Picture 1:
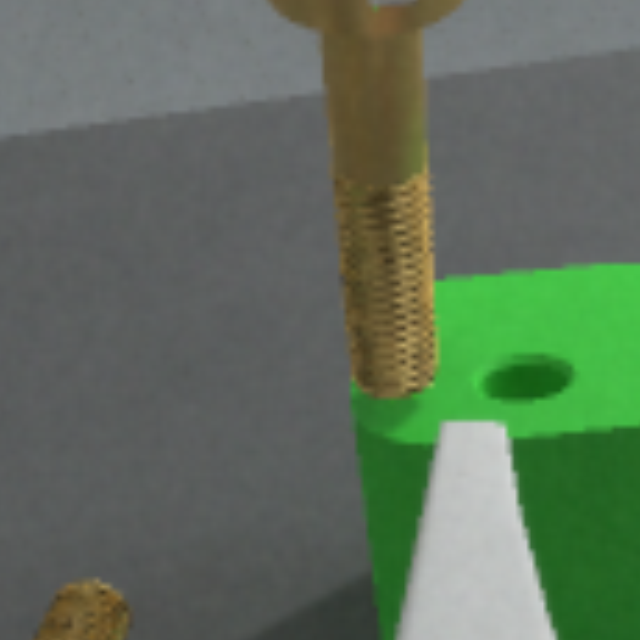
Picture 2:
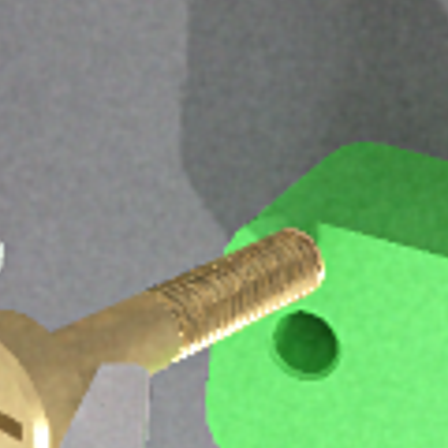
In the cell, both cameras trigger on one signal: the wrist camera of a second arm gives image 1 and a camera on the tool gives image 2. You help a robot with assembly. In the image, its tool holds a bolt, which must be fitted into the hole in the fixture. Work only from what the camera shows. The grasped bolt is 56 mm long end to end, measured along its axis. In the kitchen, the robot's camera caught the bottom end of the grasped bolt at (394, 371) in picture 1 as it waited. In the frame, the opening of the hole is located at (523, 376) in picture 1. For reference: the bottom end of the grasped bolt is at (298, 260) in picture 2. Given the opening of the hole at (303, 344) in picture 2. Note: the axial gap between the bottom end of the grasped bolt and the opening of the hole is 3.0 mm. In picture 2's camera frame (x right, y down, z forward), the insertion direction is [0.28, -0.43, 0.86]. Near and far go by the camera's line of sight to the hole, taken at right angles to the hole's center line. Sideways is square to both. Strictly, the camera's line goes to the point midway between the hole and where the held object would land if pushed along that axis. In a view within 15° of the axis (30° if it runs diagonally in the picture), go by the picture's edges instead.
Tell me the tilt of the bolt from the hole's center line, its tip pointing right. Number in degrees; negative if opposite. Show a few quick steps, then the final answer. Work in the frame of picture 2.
Tip at (298, 260)
50 mm back along its center line: (25, 389)
If it were straight, that would be at (136, 421)
The difference has a component of 106.4 px left
At about 9.05 px/mm, that's 106.4 / 9.05 = 11.8 mm
Its back end leans asin(11.8 / 50) = 14° that way, so its tip points right
Answer: 14
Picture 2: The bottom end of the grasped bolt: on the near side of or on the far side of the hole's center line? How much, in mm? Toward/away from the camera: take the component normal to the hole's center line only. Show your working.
Picture 2: tip at (298, 260), hole at (303, 344)
Picture 1: tip at (394, 371), hole at (523, 376)
Let g be the gap along the axis, d the offset away from picture 2's camera, and s the offset to the right in picture 2
s ≈ -8.8 mm
In picture 2 it looks -8.7 mm out along the axis: 0.54 g + 0.84 d + 0.03 s = -8.7
In picture 1 it looks 1.6 mm out along the axis: 0.89 g - 0.21 d + 0.4 s = 1.6
Solving: g = 2.9 mm, d = -11.9 mm
Answer: near side, 11.9 mm
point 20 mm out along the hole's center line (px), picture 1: (511, 213)
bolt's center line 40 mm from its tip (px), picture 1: (373, 68)
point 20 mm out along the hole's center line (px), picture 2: (251, 404)
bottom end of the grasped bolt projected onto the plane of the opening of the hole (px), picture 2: (306, 253)
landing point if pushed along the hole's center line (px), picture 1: (396, 395)
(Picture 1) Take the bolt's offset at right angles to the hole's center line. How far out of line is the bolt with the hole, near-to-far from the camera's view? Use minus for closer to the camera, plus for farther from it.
-1.8 mm
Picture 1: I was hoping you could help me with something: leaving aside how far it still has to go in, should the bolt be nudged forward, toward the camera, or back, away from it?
back
